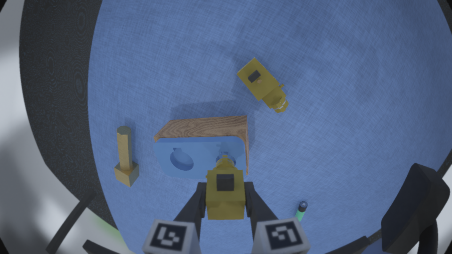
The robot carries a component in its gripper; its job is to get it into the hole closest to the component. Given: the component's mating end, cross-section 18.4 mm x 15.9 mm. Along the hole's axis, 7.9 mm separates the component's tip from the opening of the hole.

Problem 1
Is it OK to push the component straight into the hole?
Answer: No. Tilt the component's rear end 7 deg to the left and 14 deg away from the viewer, pivoting on its tip. Twist it 6 deg anticlockwise, as seen from its rear end. Shift the component 3 mm away from the viewer. Then slide it straight in.
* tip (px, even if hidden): (225, 165)
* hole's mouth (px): (225, 162)
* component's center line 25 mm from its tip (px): (225, 182)
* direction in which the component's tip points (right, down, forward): [-0.02, -0.26, 0.97]
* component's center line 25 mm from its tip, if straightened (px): (219, 187)
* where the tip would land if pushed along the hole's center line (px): (226, 159)
